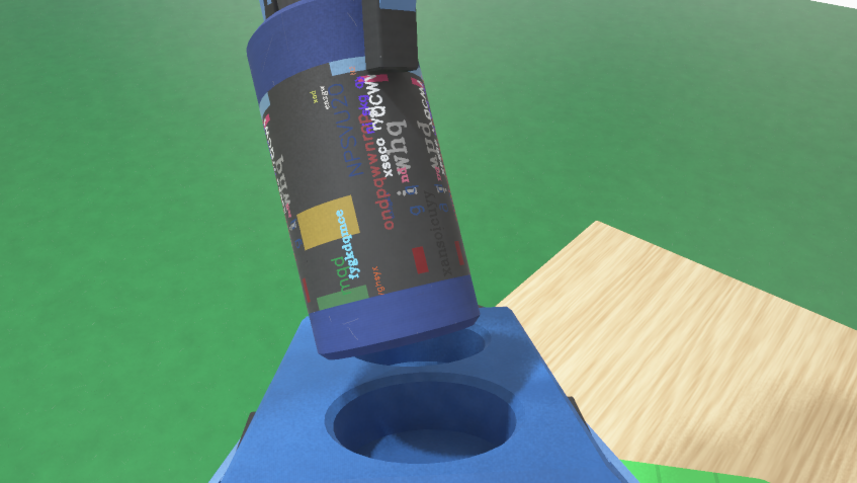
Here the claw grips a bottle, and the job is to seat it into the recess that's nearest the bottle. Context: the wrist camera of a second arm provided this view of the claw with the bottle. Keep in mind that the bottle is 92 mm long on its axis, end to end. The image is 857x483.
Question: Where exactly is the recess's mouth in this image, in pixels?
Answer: [423, 410]

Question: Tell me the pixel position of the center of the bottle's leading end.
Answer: [401, 341]

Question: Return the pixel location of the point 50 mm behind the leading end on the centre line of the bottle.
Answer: [355, 149]

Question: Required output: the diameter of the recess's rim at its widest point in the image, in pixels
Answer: 184 px

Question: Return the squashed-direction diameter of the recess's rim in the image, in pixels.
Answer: 83 px

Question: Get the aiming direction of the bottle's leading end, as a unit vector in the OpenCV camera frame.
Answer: [0.23, 0.97, -0.02]

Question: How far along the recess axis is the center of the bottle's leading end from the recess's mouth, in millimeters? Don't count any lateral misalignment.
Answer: 15.9 mm

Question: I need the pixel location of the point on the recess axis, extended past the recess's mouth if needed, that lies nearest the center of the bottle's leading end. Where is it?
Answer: [421, 350]

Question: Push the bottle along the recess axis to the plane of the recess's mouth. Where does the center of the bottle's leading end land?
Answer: [404, 399]

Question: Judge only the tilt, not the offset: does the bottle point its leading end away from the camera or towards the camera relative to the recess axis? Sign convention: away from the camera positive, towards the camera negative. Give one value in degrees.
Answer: -15.8

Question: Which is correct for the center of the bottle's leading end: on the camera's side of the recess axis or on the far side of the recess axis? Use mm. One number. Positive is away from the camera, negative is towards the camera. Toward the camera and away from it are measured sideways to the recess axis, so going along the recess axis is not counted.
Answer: 7.2

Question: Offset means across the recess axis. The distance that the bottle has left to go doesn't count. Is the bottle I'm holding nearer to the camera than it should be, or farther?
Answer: It's farther than it should be.

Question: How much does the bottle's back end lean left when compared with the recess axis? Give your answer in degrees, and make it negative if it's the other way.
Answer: 10.8

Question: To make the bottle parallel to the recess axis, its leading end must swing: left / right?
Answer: Left

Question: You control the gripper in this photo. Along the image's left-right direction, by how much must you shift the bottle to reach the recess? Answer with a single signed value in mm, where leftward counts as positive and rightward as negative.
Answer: -4.8 mm
